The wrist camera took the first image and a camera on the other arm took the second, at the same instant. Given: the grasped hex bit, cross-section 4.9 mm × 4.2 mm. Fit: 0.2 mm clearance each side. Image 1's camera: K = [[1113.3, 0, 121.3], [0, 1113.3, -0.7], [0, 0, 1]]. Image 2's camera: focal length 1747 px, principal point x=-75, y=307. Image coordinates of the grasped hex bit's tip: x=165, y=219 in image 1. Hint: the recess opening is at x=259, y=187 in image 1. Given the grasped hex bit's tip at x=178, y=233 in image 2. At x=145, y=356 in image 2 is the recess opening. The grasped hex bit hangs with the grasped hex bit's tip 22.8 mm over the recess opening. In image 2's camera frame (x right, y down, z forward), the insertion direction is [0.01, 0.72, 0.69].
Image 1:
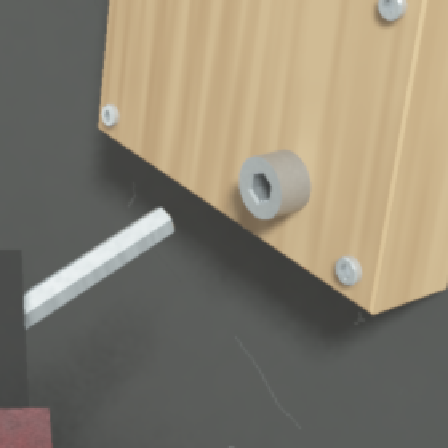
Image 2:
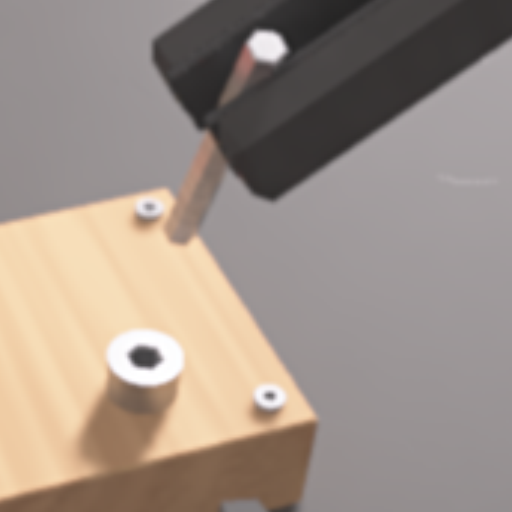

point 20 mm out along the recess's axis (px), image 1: x=166, y=210
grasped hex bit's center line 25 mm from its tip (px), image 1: x=34, y=305
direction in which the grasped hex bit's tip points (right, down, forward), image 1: [0.79, -0.42, 0.44]
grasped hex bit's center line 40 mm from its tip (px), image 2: x=256, y=69
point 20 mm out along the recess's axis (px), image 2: x=155, y=257
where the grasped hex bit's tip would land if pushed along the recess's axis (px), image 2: x=165, y=347
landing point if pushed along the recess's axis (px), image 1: x=274, y=192
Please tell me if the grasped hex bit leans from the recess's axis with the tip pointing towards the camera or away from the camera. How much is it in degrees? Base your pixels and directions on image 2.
away, 18°
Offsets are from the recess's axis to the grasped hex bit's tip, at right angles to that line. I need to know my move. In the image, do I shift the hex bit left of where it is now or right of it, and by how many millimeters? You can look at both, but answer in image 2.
Left of it, 2.8 mm
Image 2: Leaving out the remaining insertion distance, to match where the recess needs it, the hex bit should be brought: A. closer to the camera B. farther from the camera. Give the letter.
A
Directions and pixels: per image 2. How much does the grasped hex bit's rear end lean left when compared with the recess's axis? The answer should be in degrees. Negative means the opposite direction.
-10
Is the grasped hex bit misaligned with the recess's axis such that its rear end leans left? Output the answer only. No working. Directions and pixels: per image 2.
no
